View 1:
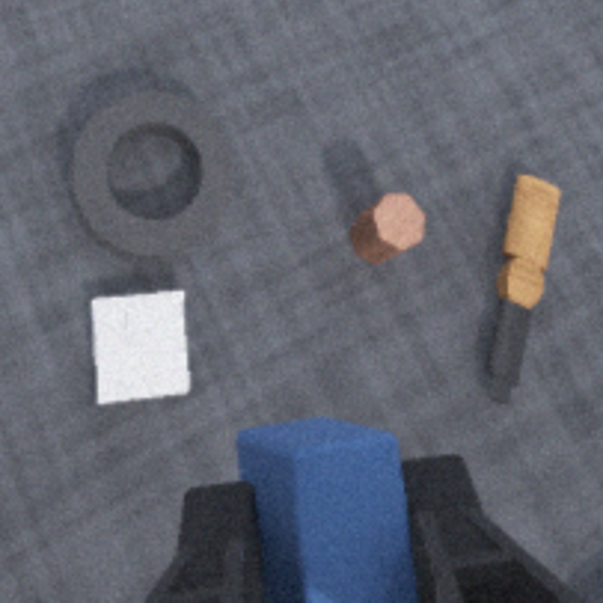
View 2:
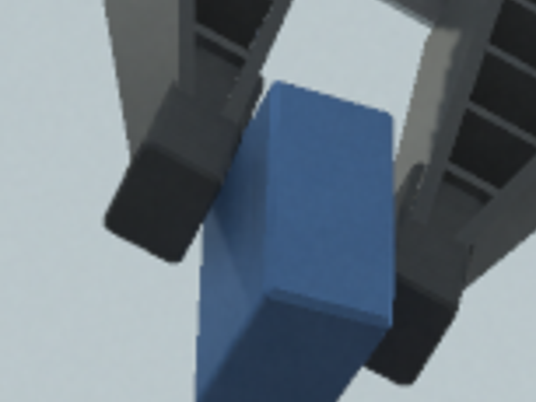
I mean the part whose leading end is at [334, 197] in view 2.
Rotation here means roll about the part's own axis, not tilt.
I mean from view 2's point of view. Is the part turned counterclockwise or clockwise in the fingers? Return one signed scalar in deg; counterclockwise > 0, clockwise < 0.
17.4
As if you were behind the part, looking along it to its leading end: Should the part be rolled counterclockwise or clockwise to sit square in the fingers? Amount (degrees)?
Counterclockwise, 17.4°
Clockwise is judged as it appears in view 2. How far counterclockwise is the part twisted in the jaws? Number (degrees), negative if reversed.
17.4
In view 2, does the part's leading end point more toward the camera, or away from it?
Toward
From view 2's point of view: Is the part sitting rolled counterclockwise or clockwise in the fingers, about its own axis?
Counterclockwise
